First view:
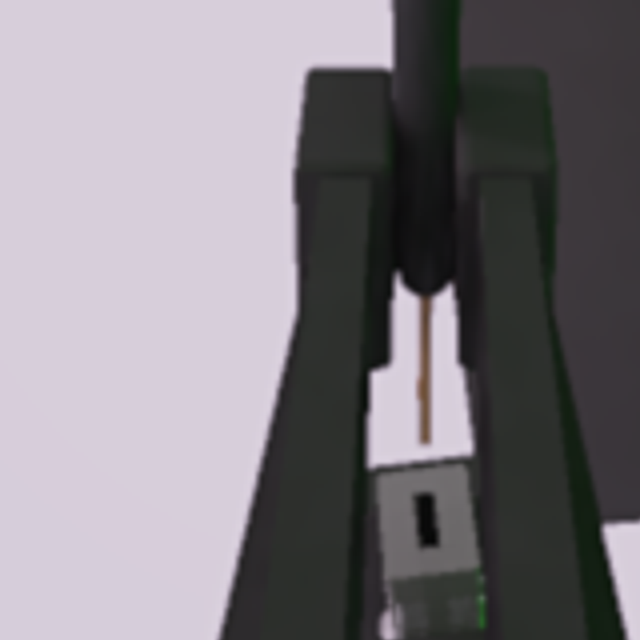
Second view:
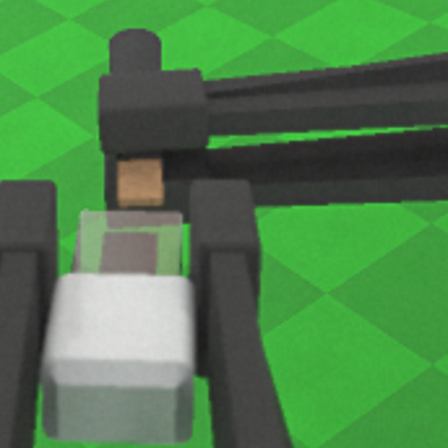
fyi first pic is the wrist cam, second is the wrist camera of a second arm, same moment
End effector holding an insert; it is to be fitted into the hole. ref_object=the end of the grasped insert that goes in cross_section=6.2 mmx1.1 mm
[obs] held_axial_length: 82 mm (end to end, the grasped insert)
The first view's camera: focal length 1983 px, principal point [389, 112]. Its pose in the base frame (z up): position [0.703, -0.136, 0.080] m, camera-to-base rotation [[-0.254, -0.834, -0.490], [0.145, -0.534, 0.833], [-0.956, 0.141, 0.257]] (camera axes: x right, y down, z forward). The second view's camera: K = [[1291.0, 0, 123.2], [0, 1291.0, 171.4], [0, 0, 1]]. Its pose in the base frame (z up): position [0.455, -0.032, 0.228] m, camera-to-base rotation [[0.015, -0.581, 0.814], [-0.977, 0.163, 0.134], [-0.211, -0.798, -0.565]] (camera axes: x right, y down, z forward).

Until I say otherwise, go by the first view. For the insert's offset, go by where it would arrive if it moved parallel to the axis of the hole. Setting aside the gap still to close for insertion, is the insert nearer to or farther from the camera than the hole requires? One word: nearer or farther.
nearer
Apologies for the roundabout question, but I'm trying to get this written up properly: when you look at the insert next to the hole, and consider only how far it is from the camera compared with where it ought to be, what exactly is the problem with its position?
It's too close to the camera
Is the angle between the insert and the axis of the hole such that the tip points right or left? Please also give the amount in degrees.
6 degrees left
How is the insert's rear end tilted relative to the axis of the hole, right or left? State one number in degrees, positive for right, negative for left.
6
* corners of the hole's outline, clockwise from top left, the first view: [412, 493], [434, 490], [440, 546], [418, 549]
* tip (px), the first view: [424, 424]
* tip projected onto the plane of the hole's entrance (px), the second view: [137, 244]
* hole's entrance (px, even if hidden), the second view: [131, 238]
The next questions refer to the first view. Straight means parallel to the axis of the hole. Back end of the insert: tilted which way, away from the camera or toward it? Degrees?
Away from the camera, 3°
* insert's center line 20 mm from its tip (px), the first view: [425, 222]
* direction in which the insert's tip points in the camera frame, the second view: [0.00, 0.36, -0.93]
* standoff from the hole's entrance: 11.7 mm
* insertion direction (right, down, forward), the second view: [-0.05, 0.45, -0.89]
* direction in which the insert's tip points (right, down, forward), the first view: [0.01, 0.88, 0.48]
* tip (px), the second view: [141, 202]
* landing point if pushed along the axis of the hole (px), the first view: [437, 525]
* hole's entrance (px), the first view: [426, 519]
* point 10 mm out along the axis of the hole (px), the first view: [415, 433]
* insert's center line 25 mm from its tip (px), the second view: [138, 141]
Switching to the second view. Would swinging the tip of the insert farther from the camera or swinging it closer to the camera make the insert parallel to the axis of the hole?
farther
